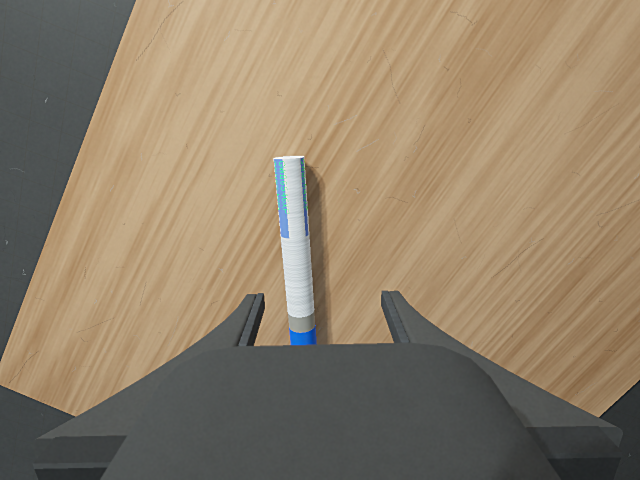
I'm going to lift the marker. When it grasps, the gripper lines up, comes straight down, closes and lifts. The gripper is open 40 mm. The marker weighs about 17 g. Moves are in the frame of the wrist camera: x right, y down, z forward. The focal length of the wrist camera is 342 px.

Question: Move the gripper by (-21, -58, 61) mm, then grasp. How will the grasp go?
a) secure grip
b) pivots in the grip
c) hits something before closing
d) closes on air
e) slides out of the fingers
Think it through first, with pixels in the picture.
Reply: Open fingertips: (243, 168) and (320, 166)
Their height above the table: 8 mm
Way in: clear.
The fingers overlap it by 8 mm from their tips.
Width at the pads: 15 mm
Once gripped, the pads press on it about 5° from head-on.
Weight: about 17 g
Center of mass: (298, 281), 66 mm horizontally from the middle of where it's gripped
The pads can hold that.
Answer: a
